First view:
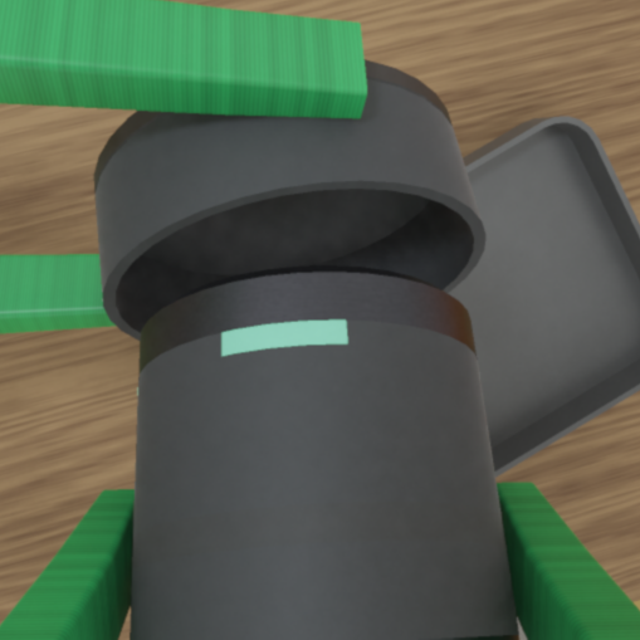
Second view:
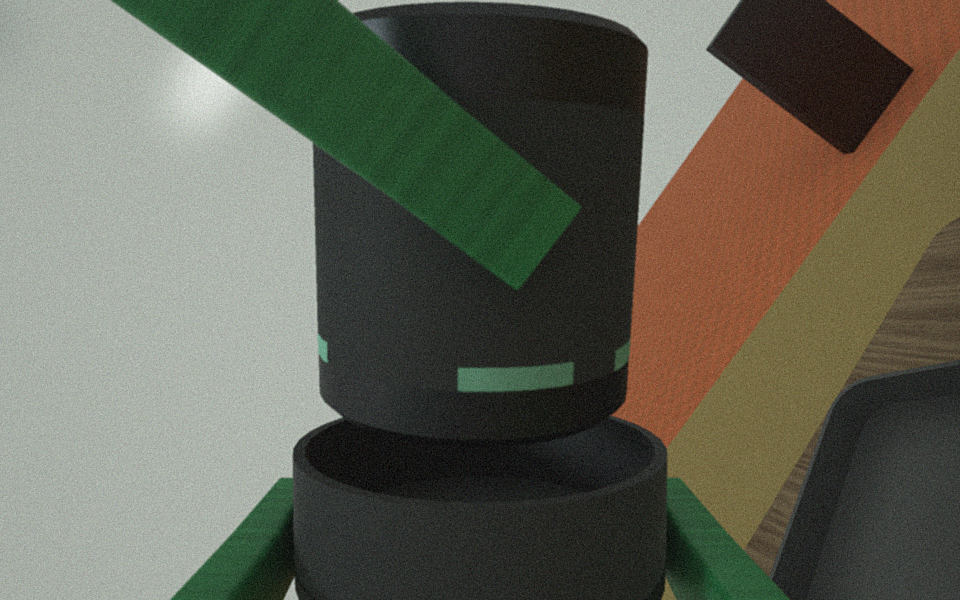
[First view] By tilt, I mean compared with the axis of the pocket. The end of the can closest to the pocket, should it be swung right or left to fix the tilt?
It should be swung left.

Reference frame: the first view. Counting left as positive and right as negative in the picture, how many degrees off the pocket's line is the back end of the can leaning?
7°

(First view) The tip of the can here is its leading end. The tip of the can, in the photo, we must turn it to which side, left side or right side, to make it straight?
left

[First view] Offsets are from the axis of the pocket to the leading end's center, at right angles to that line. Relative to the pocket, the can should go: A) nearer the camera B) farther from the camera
B

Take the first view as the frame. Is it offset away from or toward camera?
Toward
